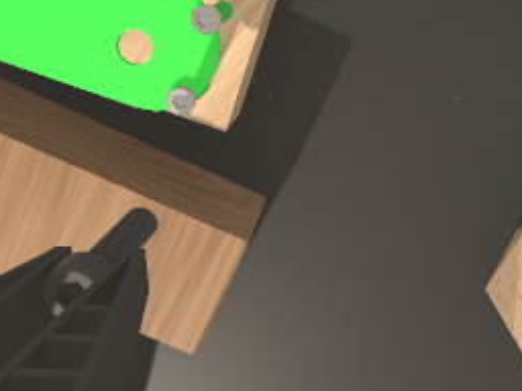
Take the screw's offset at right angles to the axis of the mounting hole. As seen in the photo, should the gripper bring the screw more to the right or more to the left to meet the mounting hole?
It should bring it more to the left.
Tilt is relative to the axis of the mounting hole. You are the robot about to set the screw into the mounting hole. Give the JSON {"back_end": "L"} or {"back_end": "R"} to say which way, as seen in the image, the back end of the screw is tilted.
{"back_end": "L"}
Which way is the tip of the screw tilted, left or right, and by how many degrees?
Right, 4.2 degrees
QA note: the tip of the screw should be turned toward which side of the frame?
Left
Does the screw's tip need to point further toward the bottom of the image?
Yes
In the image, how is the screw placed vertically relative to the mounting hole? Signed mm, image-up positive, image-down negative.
-39.4 mm
